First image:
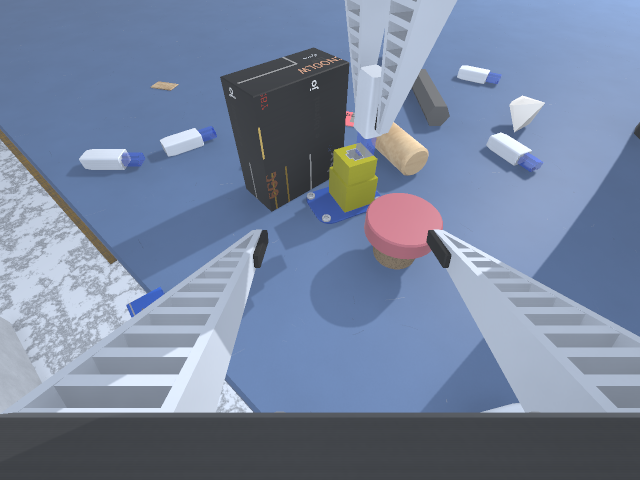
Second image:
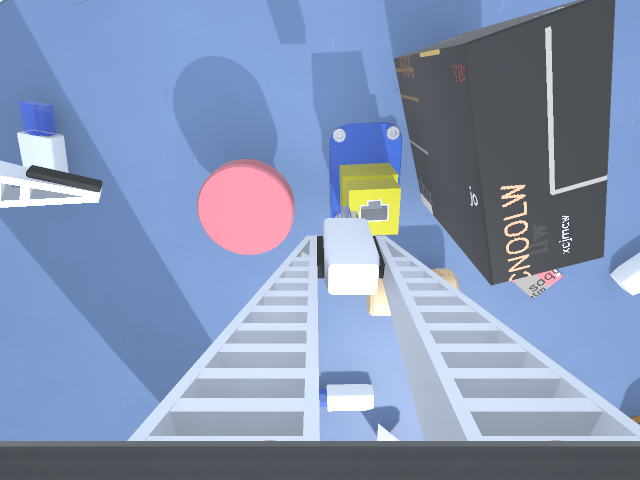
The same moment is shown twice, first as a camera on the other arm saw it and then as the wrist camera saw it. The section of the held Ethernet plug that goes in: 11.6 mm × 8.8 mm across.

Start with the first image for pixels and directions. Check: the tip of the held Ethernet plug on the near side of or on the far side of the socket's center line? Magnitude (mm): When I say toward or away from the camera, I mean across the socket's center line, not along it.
near side, 14 mm
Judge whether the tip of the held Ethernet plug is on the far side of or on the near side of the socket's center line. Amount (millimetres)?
near side, 14 mm
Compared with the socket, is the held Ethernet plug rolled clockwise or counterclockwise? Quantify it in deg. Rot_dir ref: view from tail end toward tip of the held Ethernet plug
clockwise, 3°
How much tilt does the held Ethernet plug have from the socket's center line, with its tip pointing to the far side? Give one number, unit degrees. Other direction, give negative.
0
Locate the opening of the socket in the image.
(355, 154)
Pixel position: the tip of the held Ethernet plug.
(364, 152)
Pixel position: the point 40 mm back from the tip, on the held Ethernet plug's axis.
(372, 90)
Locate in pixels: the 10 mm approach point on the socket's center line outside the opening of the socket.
(356, 141)
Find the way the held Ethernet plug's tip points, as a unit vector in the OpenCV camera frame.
[0.00, 0.65, 0.76]
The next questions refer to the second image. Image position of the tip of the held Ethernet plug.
(342, 218)
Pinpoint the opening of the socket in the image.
(374, 213)
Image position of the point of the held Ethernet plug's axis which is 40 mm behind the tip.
(350, 263)
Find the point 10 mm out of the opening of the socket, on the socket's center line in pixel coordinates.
(377, 221)
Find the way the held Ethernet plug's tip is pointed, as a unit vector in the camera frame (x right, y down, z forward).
[0.01, -0.44, 0.90]
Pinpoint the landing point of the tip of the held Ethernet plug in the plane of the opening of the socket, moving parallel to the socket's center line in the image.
(340, 208)
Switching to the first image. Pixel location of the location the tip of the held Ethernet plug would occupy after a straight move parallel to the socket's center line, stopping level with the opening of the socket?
(362, 167)
